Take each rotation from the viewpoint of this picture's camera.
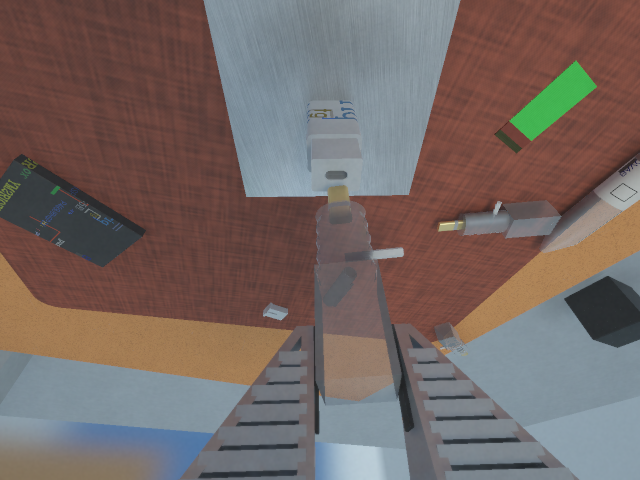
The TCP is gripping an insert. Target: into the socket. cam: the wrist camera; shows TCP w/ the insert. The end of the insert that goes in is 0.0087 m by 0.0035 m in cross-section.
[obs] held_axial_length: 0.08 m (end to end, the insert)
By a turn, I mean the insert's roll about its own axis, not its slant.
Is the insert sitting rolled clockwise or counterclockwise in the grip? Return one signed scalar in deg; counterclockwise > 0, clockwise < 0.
7.6
